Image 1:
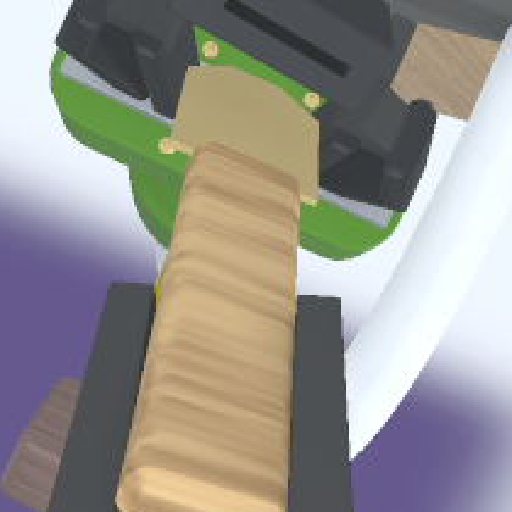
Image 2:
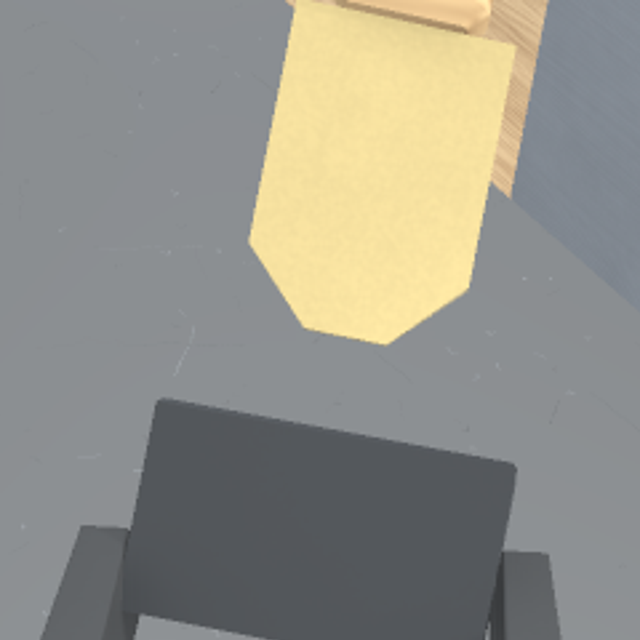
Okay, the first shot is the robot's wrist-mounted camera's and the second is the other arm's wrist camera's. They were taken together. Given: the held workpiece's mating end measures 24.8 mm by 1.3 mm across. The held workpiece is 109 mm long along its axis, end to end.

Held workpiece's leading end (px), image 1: (256, 78)
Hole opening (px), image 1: (288, 38)
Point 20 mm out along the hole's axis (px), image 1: (285, 83)
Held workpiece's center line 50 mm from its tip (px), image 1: (238, 222)
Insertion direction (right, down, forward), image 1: [-0.01, -0.65, 0.76]
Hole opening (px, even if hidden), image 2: (360, 444)
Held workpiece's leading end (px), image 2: (345, 337)
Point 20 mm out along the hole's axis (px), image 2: (394, 275)
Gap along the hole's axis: 10.4 mm
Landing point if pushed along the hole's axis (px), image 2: (326, 429)
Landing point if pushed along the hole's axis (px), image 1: (259, 55)
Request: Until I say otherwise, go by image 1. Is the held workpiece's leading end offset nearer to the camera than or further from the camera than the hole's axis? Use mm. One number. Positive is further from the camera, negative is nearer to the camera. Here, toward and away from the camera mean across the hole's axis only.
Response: 4.1
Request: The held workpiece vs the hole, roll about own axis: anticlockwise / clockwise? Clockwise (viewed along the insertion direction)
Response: Anticlockwise
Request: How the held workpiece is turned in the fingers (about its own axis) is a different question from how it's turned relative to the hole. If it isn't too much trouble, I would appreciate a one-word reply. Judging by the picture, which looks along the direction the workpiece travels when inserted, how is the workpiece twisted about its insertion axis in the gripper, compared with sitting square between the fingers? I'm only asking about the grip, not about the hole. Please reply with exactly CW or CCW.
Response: CW
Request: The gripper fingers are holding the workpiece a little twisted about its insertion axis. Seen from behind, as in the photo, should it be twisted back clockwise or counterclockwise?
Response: Counterclockwise
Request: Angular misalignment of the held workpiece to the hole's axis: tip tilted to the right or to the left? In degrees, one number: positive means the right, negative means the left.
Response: 0.0
